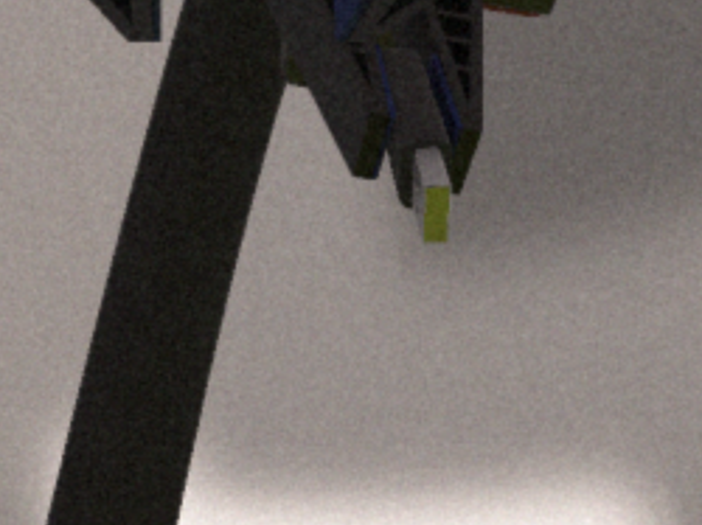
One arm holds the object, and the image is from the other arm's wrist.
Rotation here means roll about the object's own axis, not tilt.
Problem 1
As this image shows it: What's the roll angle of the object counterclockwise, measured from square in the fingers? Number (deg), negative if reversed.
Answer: +14
